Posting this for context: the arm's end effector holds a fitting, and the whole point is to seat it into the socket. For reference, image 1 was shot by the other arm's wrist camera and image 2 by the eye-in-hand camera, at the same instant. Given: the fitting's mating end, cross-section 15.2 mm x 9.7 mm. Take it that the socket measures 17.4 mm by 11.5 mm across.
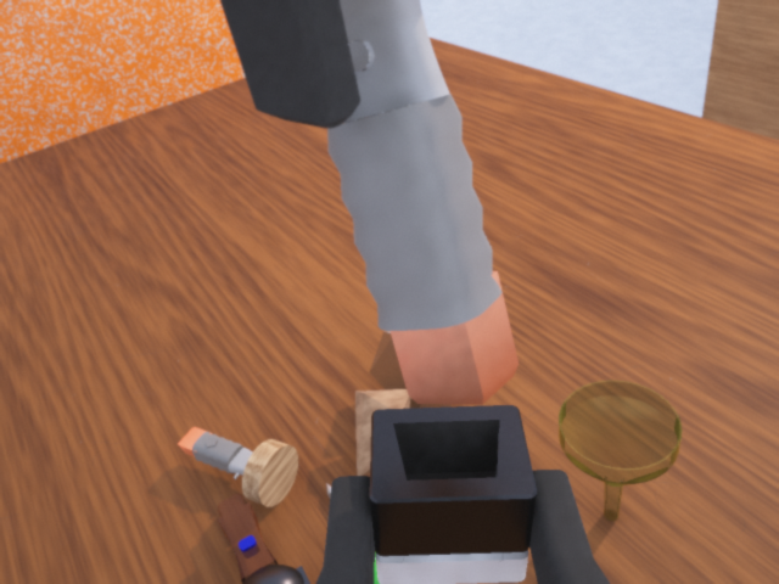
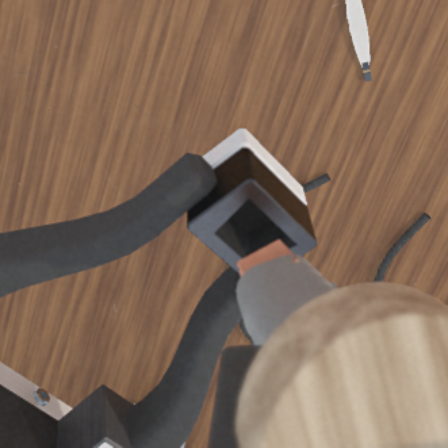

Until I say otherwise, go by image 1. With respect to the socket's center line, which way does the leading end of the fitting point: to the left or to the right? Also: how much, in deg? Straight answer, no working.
right, 14.3°
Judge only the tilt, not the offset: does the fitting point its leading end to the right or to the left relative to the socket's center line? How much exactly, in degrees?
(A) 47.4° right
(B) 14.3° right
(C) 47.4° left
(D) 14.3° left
B
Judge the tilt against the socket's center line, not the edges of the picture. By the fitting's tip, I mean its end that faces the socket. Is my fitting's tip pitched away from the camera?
No.
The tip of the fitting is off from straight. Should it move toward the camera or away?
away
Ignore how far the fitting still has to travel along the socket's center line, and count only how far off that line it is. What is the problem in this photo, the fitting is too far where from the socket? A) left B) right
B
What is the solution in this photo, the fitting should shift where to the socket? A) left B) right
A
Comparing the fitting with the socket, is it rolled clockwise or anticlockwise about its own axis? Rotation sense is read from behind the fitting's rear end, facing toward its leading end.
clockwise
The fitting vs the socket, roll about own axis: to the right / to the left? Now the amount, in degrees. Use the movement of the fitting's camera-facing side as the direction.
left, 27.3°
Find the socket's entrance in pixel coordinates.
[448, 448]
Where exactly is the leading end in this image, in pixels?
[461, 390]
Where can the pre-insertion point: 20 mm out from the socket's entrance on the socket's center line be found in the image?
[450, 353]
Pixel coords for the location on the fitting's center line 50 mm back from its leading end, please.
[370, 36]
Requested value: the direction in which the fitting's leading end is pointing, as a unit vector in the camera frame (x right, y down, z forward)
[0.26, 0.93, 0.27]
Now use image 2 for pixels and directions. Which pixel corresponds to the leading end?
[264, 278]
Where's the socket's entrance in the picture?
[253, 236]
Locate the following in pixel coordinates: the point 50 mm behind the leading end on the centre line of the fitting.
[343, 383]
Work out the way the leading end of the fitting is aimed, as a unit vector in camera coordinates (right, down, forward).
[-0.26, -0.11, 0.96]
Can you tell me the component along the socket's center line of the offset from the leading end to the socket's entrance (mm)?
12.6 mm
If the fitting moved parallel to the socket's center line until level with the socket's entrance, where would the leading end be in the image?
[258, 240]
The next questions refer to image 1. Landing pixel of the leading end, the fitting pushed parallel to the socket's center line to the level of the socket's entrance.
[459, 448]
